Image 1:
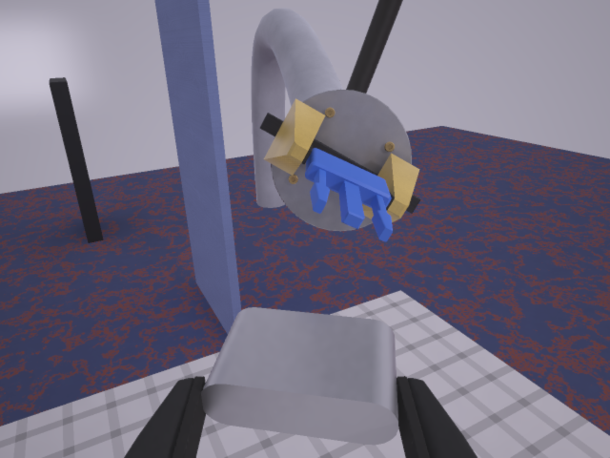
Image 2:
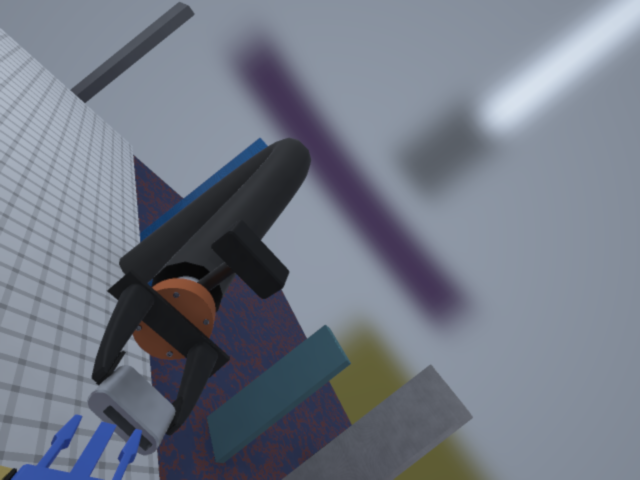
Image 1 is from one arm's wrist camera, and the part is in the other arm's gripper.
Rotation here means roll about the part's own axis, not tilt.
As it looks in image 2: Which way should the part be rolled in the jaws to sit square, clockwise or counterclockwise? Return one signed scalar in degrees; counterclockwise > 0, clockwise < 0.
3
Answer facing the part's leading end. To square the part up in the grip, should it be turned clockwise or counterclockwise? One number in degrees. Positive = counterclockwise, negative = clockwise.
-3
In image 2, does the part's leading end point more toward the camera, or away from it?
Away
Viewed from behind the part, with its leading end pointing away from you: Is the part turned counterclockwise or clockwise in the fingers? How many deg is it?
Clockwise, 3°
